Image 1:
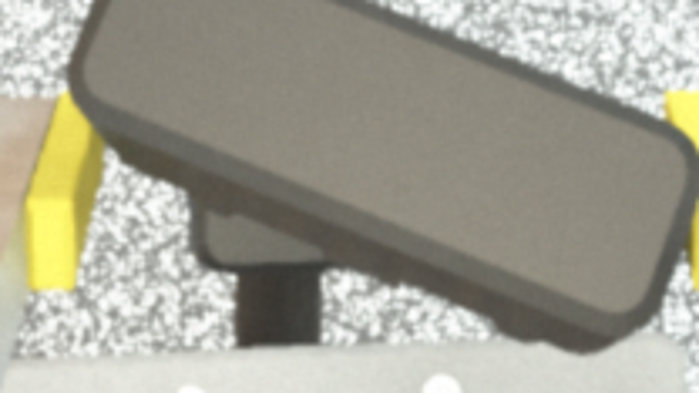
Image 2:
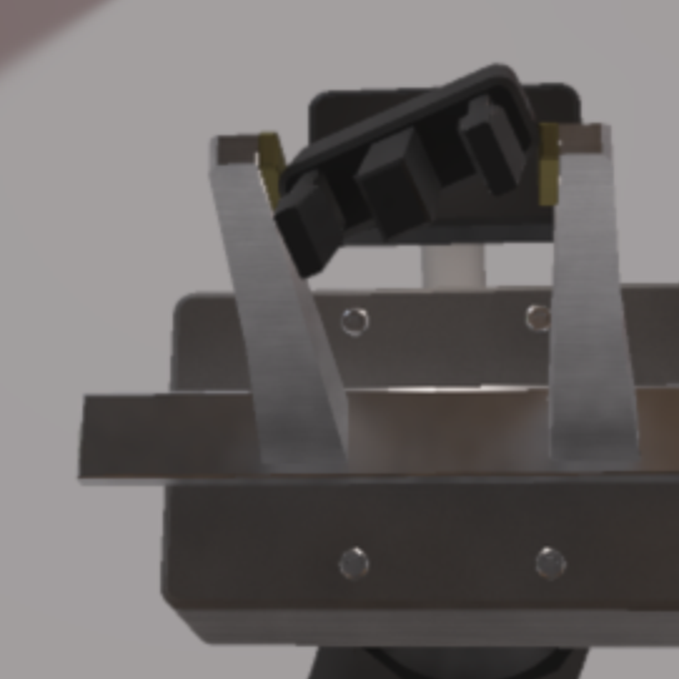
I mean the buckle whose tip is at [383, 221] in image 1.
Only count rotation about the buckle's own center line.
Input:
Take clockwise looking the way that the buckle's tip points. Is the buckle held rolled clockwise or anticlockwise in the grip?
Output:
clockwise
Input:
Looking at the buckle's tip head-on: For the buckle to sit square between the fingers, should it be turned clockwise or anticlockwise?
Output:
clockwise
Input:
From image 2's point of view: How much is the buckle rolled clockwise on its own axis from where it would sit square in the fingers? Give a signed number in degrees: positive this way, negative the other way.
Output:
-22
